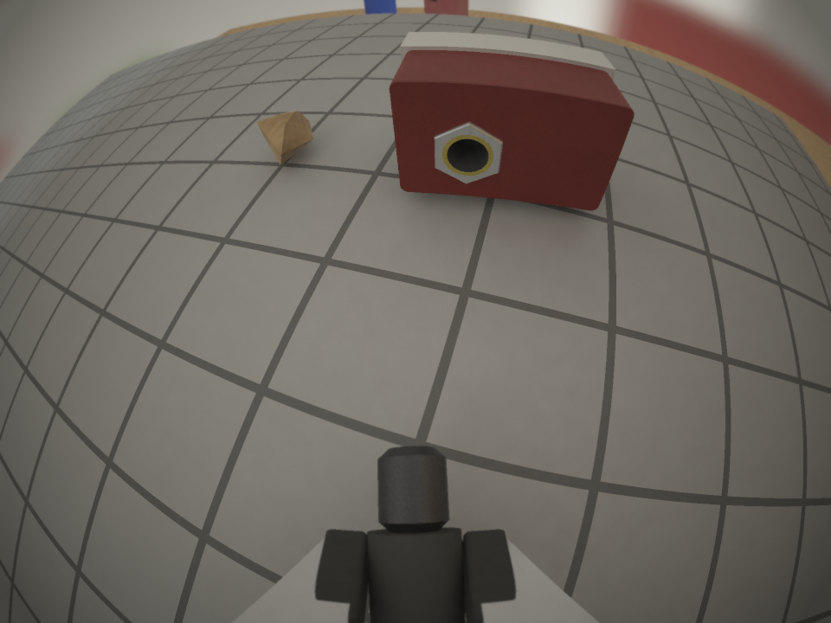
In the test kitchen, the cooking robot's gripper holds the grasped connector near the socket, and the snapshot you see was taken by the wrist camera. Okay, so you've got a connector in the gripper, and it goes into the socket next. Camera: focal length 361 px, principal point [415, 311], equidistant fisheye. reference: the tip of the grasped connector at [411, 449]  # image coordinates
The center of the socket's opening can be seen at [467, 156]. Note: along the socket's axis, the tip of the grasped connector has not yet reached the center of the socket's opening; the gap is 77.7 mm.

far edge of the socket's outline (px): [465, 172]
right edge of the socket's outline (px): [488, 158]
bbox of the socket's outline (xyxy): [447, 138, 488, 172]
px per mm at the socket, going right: 3.5
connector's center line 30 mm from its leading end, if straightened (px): [385, 618]
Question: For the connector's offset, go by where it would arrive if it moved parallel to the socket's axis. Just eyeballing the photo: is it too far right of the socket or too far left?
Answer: It's too far left.
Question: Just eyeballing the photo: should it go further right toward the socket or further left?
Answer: It should go further right.
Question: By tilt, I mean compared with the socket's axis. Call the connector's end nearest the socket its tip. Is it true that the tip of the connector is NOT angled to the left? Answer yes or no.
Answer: no
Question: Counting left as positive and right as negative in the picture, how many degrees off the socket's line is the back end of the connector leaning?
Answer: -10°
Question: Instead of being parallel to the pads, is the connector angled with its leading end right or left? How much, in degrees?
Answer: left, 2°
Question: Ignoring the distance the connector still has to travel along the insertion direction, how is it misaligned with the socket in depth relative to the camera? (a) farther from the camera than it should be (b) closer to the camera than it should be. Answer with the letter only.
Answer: a
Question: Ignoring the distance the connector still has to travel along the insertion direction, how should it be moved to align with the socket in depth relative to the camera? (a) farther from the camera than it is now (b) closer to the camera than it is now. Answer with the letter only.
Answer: b
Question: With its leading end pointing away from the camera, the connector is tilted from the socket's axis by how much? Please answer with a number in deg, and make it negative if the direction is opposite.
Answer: 0
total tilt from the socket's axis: 10°
